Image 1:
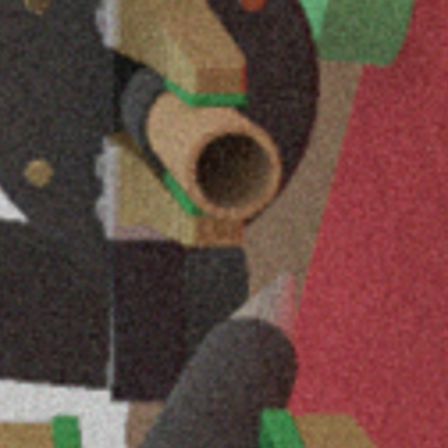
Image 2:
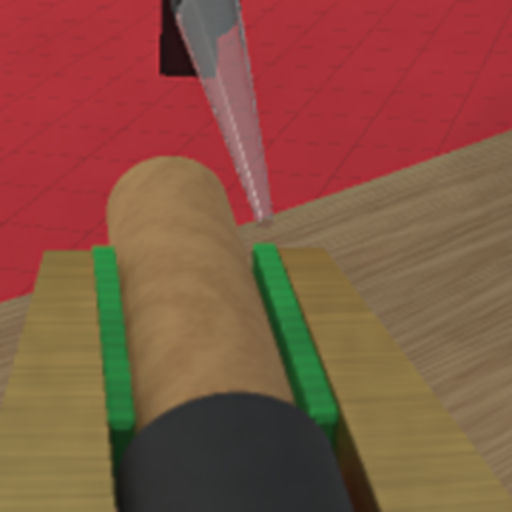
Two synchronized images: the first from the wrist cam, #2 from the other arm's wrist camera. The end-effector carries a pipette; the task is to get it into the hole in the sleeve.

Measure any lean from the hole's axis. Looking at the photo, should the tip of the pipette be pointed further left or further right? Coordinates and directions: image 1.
It should be pointed further left.

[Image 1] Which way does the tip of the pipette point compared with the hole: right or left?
Right

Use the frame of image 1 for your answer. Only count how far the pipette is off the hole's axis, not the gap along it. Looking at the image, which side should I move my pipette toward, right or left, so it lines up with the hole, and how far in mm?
Left, 5.6 mm

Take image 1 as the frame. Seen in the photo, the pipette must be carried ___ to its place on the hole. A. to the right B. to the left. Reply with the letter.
B

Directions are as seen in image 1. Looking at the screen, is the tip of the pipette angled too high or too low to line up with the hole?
Too low

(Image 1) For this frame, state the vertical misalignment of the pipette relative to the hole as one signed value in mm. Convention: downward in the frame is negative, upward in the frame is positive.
-12.0 mm
